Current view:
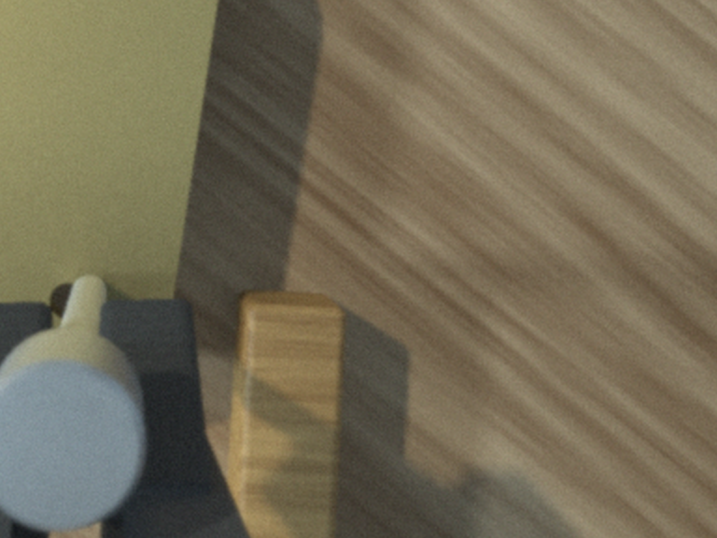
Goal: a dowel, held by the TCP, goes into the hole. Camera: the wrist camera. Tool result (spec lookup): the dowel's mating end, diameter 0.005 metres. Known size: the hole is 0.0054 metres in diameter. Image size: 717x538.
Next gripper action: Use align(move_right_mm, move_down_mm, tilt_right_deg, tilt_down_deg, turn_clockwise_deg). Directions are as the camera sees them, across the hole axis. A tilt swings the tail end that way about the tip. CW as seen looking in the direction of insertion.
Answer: align(-3.2, 1.6, 0, 0, 0)
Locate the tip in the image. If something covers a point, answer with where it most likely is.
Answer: (89, 292)
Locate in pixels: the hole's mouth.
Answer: (67, 301)
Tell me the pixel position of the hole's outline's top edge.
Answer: (67, 283)
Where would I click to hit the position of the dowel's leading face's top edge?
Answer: (89, 278)
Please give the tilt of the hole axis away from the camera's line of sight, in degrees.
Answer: 10
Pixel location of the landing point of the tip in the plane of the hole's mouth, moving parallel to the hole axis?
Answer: (89, 290)
